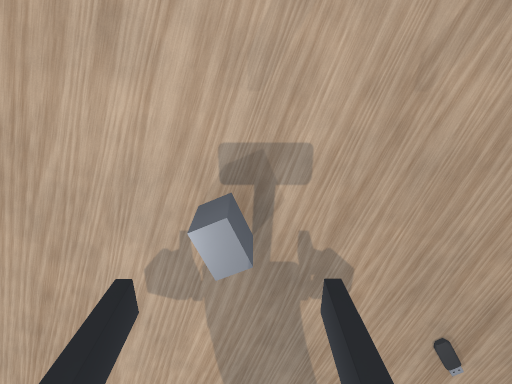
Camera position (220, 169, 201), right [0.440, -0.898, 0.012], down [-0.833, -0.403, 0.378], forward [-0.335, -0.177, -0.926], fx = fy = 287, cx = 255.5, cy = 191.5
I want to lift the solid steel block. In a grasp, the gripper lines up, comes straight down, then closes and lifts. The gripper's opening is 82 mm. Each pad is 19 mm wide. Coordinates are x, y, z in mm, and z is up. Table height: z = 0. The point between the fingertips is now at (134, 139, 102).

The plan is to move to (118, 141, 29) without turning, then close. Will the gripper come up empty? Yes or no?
No

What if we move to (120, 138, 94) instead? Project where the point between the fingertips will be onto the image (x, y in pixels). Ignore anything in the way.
(220, 305)

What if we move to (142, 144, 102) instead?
(225, 279)
